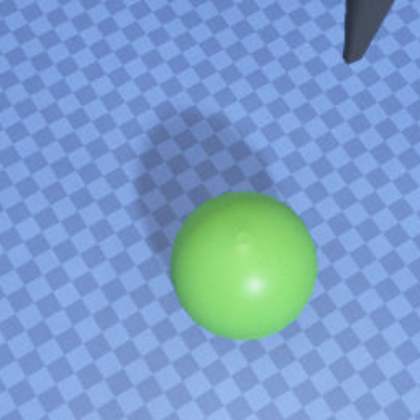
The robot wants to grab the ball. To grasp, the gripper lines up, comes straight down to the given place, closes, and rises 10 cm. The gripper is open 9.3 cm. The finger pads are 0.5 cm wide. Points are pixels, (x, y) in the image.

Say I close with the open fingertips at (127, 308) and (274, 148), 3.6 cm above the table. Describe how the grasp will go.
It slips out as the fingers close.
